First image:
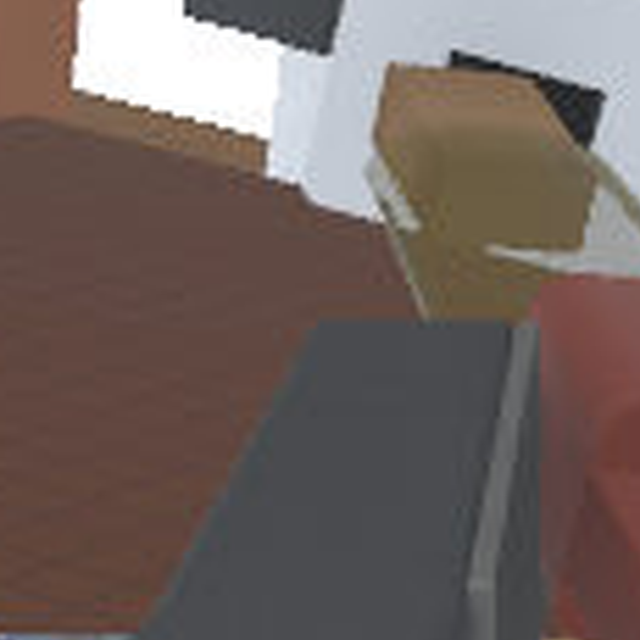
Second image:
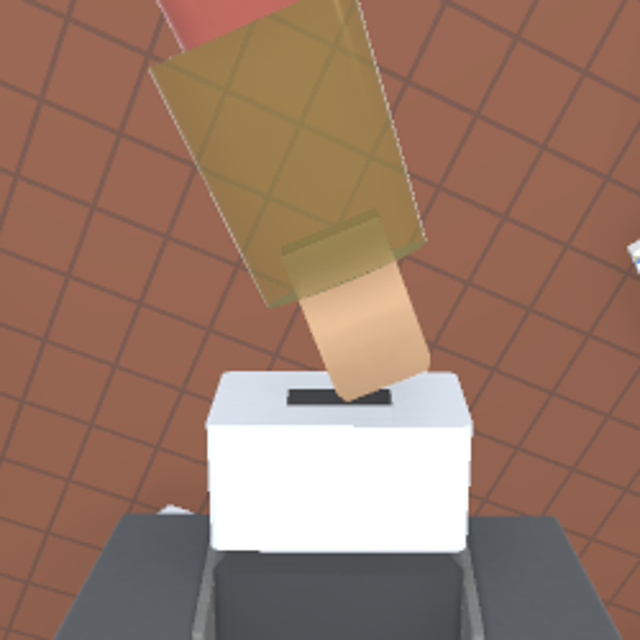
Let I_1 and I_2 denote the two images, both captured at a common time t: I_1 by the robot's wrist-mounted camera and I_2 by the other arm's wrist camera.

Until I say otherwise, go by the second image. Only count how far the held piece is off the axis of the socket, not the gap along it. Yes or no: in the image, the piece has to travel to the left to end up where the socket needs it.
Yes
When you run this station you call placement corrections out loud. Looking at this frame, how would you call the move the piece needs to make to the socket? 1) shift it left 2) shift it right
1
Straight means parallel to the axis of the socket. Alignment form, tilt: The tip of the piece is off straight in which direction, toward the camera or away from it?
The tip is off straight by 2° away from the camera.
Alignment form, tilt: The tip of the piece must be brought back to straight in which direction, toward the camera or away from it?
The tip must be brought back 2° toward the camera.
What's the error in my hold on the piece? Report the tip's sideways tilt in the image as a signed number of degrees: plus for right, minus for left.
22°
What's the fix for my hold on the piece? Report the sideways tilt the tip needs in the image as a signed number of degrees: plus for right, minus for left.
-22°
